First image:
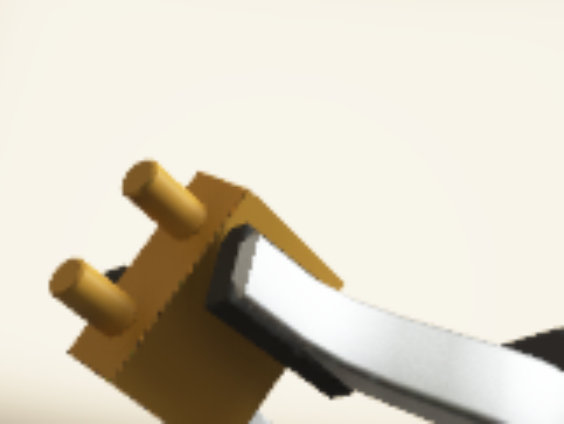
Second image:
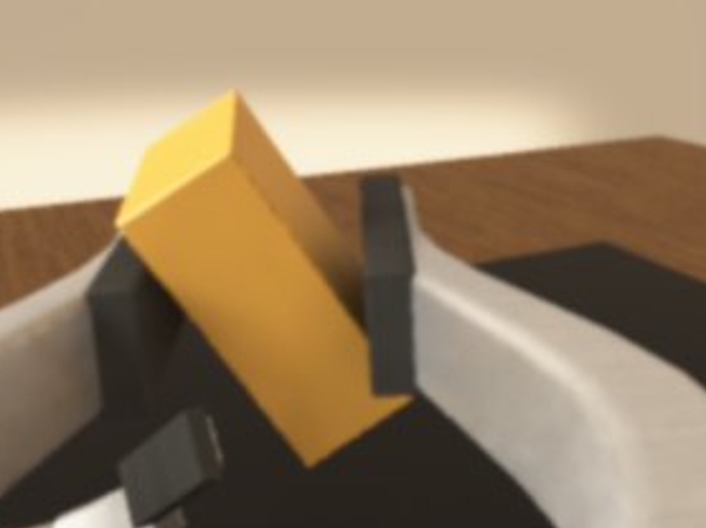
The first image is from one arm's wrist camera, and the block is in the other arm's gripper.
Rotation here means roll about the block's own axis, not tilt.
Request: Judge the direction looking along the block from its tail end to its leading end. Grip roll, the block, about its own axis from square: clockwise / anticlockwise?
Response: Anticlockwise

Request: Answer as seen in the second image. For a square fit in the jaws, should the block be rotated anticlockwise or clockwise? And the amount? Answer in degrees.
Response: Clockwise, 30°

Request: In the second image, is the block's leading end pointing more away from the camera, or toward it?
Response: Away
